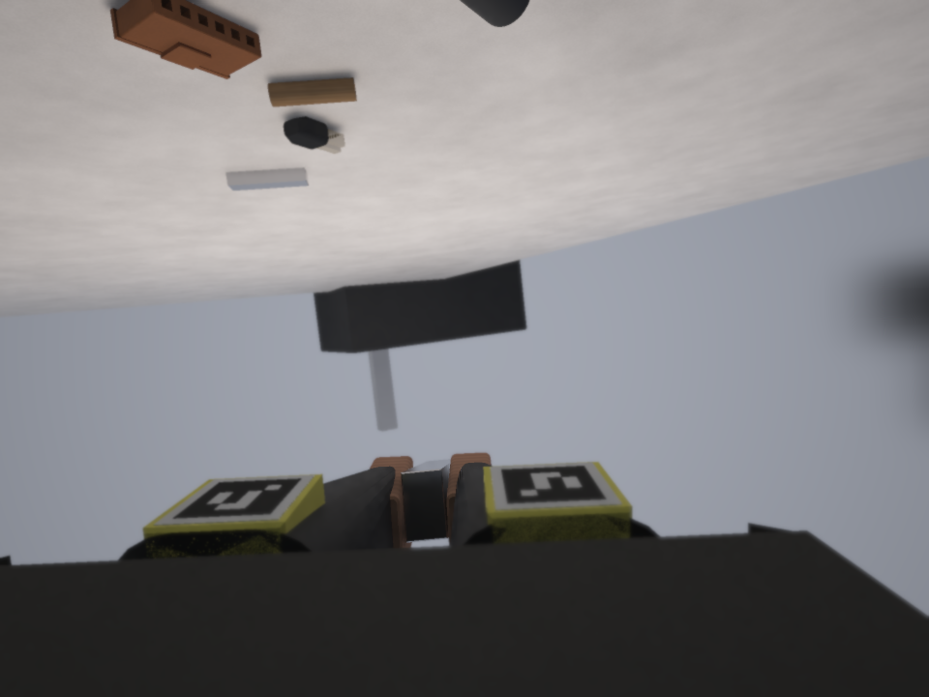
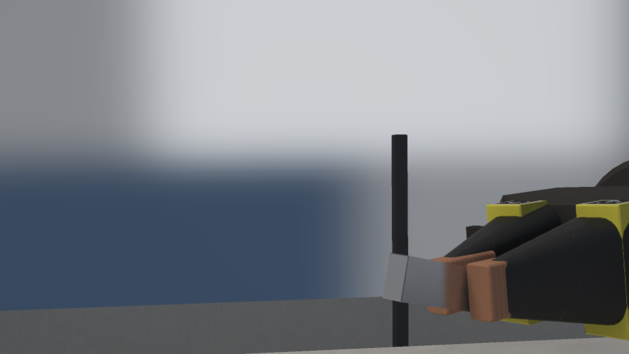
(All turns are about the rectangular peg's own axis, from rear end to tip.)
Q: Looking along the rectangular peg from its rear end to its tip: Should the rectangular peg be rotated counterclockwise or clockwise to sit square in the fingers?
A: Clockwise
